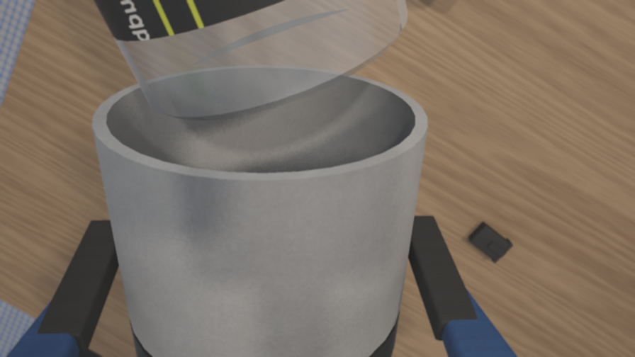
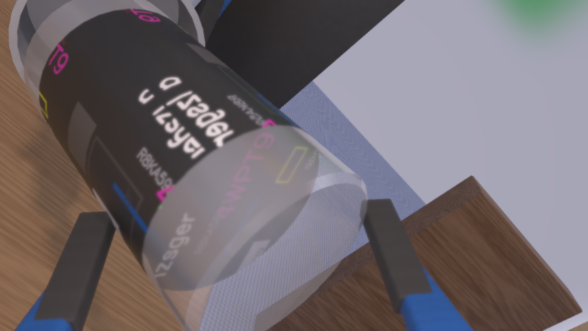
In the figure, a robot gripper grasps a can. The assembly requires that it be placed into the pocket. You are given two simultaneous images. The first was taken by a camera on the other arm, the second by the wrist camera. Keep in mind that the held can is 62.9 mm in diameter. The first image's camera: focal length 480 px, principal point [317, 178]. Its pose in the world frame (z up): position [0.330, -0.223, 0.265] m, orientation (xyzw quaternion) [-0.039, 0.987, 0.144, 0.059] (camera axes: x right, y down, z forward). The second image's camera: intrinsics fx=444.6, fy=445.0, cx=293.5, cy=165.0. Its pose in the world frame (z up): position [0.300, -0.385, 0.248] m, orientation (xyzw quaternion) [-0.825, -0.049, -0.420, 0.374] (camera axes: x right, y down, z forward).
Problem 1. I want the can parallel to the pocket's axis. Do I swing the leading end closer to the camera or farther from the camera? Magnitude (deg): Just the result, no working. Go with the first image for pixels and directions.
4.3 deg closer
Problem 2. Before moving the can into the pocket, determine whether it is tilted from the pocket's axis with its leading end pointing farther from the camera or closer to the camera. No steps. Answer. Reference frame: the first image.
Farther
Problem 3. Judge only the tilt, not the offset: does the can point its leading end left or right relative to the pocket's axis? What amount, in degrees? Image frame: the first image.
19.1 deg right
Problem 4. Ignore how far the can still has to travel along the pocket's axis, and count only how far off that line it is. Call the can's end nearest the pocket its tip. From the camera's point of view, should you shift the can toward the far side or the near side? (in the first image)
The near side
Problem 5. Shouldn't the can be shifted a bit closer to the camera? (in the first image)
Yes
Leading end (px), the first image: [277, 56]
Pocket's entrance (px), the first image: [265, 106]
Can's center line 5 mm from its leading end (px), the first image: [270, 36]
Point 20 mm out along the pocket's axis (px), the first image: [264, 20]
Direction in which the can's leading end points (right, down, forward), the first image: [0.29, 0.80, 0.53]
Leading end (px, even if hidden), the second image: [108, 66]
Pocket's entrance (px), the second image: [115, 51]
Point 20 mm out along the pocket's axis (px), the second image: [119, 72]
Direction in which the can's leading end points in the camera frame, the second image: [-0.64, -0.58, 0.51]
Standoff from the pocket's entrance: 11.4 mm
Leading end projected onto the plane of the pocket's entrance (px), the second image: [106, 54]
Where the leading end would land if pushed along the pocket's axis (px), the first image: [277, 102]
